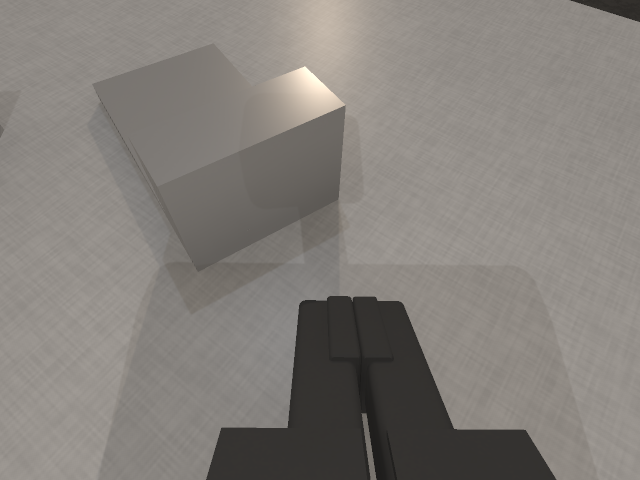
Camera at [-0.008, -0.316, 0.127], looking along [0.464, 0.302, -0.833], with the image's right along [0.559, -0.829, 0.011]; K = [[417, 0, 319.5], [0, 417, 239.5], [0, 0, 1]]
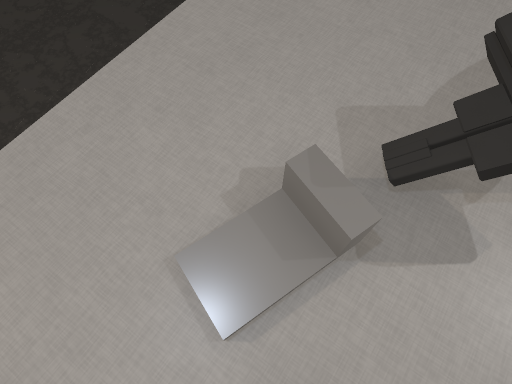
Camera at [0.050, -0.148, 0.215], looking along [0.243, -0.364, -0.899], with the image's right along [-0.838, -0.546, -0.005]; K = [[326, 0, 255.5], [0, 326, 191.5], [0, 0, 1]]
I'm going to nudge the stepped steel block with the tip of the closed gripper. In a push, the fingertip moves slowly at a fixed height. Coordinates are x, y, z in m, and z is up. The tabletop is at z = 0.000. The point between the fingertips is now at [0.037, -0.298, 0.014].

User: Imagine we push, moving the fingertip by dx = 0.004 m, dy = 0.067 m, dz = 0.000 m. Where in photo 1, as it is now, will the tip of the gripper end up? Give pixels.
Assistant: [191, 207]

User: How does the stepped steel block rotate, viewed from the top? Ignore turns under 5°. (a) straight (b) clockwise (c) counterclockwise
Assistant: b

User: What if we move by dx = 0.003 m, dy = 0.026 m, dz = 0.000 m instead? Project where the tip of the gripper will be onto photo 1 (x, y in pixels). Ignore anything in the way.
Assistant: [284, 268]
